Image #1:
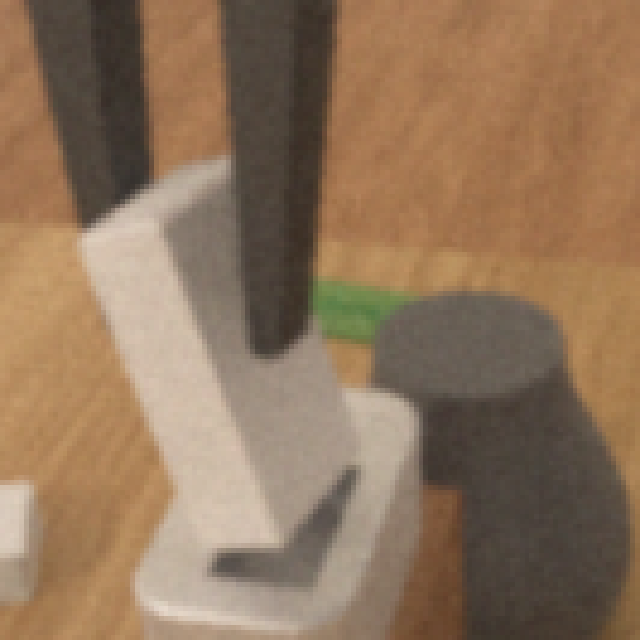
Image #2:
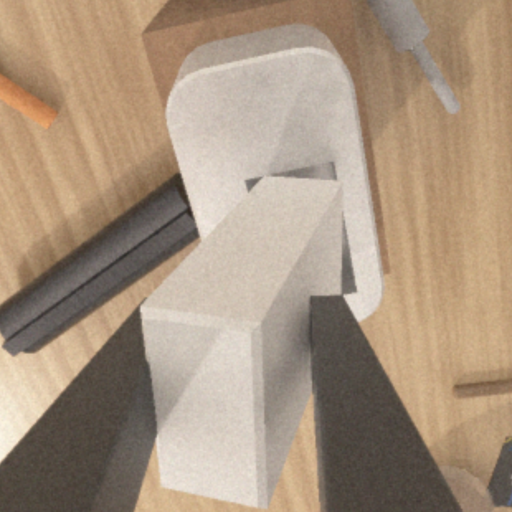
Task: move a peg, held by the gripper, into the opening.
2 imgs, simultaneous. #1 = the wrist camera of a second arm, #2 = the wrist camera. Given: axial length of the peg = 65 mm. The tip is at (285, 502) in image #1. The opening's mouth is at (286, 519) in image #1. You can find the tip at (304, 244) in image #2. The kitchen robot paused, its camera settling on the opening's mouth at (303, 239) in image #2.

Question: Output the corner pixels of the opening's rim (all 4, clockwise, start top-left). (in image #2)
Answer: (244, 180), (334, 161), (357, 292), (276, 308)
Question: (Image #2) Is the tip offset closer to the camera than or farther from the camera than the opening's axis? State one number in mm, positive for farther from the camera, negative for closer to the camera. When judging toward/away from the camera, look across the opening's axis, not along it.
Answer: -0.5
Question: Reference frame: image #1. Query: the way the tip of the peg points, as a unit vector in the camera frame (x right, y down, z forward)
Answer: [0.28, 0.84, 0.46]
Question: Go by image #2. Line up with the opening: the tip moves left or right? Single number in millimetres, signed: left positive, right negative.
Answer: 0.0
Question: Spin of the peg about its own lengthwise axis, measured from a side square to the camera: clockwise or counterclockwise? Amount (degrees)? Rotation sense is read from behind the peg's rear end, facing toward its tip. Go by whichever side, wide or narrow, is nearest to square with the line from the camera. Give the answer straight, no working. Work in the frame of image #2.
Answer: 28° counterclockwise
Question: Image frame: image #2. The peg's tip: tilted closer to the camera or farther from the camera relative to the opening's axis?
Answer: Farther
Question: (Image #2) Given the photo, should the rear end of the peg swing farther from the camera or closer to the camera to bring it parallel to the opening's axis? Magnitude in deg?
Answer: 7° farther
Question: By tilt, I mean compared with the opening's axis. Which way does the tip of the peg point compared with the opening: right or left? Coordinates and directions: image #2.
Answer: Right
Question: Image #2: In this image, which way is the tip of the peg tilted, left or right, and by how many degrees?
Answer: Right, 17 degrees
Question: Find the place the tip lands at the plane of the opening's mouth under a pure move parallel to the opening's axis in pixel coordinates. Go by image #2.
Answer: (303, 237)
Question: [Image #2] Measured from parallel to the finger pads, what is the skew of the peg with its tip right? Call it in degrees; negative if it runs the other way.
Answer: +15
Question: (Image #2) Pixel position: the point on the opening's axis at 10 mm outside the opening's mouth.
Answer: (307, 259)
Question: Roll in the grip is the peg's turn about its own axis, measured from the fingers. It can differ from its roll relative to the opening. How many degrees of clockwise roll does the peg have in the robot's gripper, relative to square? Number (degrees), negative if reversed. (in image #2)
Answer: 0
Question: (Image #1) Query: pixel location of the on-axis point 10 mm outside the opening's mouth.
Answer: (282, 479)
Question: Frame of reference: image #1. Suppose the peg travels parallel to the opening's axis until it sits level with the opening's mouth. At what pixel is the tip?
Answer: (287, 517)
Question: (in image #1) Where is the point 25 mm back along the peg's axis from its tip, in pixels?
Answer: (242, 388)
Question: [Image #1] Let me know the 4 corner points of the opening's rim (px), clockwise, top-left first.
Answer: (263, 455), (363, 467), (313, 590), (204, 576)
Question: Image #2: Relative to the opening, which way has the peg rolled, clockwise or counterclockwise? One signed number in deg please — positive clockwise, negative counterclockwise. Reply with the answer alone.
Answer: +10
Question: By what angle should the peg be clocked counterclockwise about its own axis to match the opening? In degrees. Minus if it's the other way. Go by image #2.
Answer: +10
